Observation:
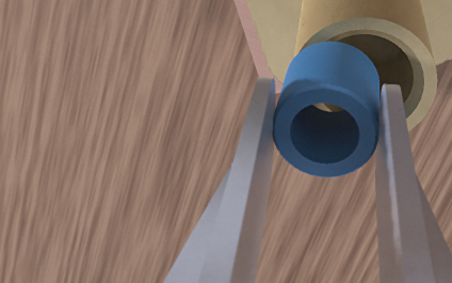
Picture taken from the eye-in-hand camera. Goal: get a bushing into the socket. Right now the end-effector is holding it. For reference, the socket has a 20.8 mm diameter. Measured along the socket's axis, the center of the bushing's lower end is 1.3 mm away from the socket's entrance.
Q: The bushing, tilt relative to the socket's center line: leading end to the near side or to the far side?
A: far side
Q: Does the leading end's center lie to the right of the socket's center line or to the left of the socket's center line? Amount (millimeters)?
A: left, 6 mm
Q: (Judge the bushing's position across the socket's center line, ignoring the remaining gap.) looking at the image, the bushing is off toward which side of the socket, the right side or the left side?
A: the left side
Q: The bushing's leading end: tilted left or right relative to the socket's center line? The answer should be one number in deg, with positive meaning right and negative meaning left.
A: 2.7
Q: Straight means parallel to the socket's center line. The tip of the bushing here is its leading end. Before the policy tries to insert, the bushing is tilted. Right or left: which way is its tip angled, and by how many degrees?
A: Right, 2.7 degrees
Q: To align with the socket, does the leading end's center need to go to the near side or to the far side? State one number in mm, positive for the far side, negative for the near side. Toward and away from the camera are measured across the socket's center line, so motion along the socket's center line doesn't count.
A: 0
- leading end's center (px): (332, 84)
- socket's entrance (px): (363, 83)
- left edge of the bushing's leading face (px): (285, 83)
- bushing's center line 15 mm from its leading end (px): (326, 122)
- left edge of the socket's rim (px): (313, 83)
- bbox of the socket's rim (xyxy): [313, 38, 414, 126]
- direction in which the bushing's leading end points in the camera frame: [0.11, -0.38, 0.92]
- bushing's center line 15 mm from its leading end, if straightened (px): (330, 125)
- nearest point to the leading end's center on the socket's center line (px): (363, 86)
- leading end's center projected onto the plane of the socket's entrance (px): (332, 81)
